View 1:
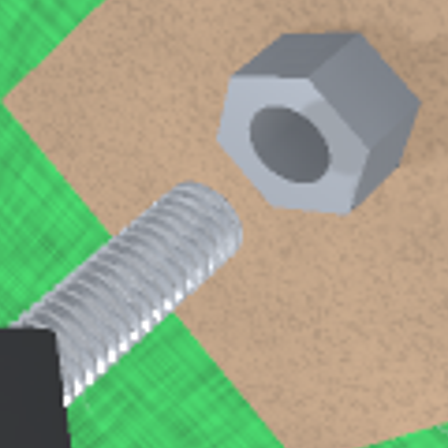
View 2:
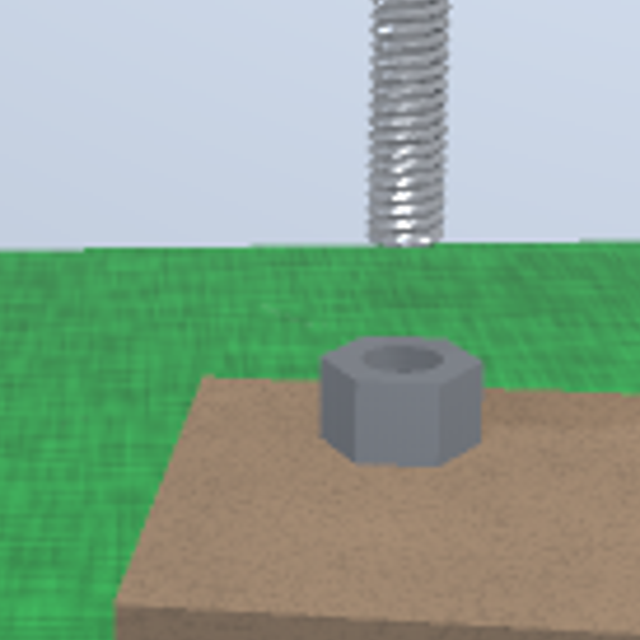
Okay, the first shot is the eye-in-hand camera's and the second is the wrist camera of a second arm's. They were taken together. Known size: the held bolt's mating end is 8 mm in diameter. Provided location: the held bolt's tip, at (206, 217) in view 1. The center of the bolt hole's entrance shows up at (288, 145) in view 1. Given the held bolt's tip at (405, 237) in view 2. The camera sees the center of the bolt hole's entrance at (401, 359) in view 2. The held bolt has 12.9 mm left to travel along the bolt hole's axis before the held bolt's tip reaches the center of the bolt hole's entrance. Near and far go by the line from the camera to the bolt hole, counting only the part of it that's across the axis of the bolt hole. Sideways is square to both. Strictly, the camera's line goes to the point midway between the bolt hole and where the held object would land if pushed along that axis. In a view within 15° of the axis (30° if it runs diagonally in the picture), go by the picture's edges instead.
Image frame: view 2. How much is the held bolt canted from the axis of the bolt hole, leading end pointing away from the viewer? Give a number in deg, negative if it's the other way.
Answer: 0
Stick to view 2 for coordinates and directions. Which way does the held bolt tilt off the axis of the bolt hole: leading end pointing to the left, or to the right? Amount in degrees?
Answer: 0°
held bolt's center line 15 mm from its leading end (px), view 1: (100, 311)
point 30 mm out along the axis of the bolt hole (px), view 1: (86, 325)
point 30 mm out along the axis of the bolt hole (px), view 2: (409, 69)
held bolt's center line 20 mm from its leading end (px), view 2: (409, 40)
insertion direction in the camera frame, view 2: [0.02, 0.94, 0.34]
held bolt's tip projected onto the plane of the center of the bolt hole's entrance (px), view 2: (401, 359)
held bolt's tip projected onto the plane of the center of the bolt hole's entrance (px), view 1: (287, 145)
